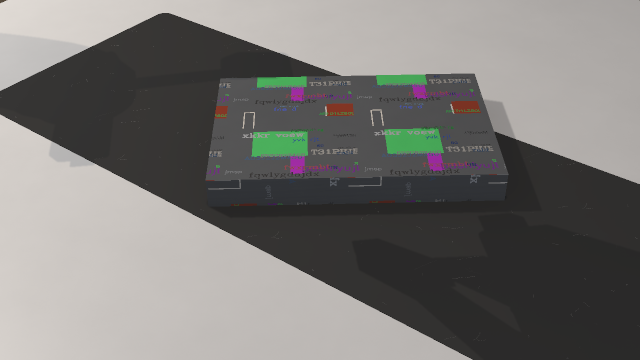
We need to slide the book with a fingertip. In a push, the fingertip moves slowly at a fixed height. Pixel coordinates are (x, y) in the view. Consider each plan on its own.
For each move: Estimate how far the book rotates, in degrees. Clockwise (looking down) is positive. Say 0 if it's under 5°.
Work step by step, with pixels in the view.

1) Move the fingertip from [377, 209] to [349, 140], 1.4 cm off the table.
Center of mass: [351, 134]
Looking along the push, its line passes 0.4 cm left of the center of mass.
That leaves almost no lever to turn it.
Answer: 0

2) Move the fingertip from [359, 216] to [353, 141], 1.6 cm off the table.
Center of mass: [351, 134]
The line of the push goes through the center of mass.
That leaves almost no lever to turn it.
Answer: 0

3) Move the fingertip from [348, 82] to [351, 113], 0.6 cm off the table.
Center of mass: [351, 134]
Looking along the push, its line passes 0.2 cm left of the center of mass.
That leaves almost no lever to turn it.
Answer: 0
